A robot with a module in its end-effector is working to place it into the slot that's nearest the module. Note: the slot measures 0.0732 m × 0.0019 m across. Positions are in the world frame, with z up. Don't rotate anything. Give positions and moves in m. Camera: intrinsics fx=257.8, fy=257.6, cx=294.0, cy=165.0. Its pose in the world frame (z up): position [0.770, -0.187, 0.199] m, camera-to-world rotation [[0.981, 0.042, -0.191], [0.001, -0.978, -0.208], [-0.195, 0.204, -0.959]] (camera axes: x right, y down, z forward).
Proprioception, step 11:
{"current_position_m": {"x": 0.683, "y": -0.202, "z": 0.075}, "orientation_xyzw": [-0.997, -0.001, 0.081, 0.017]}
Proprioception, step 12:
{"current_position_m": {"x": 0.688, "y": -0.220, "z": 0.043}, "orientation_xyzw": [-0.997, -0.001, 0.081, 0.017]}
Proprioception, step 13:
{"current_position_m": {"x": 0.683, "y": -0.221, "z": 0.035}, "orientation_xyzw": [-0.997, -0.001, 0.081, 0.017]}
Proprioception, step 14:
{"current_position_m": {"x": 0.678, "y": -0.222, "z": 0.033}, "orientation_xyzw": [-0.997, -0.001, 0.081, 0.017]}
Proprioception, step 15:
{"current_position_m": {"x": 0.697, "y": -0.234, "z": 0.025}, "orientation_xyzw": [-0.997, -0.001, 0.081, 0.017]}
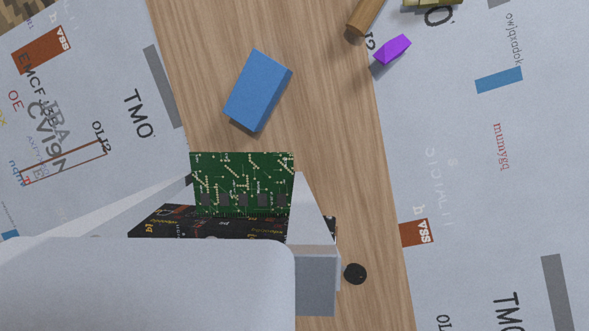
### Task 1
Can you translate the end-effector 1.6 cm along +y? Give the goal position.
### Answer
{"x": 0.697, "y": -0.218, "z": 0.025}
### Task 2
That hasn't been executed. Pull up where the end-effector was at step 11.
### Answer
{"x": 0.683, "y": -0.202, "z": 0.075}
